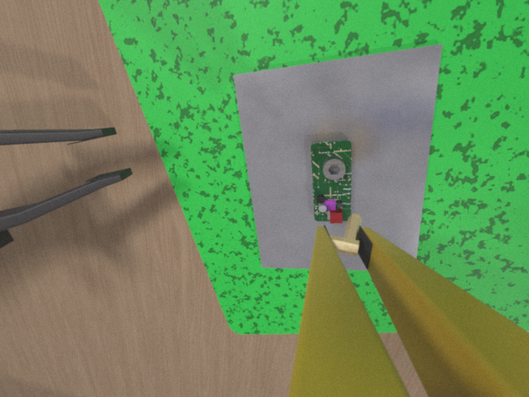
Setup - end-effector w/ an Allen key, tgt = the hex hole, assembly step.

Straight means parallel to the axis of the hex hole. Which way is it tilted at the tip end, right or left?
right
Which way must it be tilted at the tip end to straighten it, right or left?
left
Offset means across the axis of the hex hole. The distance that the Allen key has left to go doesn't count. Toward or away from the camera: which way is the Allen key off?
Away from the camera
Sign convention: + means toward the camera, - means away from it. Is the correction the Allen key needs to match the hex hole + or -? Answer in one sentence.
The correction is +.
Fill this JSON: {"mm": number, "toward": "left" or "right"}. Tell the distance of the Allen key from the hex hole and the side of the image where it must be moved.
{"mm": 6.9, "toward": "left"}
